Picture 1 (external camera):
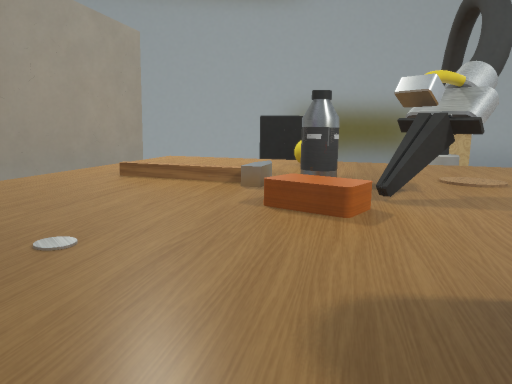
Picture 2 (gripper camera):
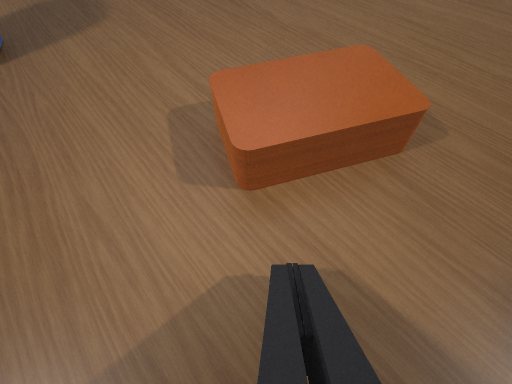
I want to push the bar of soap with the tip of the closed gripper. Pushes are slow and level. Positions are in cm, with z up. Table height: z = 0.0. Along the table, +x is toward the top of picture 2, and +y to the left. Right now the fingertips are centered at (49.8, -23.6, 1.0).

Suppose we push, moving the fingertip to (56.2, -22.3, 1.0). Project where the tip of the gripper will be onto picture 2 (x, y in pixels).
(255, 149)

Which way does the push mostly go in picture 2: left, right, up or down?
up

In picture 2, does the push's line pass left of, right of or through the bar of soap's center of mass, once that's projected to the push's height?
Left of it

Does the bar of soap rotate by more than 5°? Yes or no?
Yes
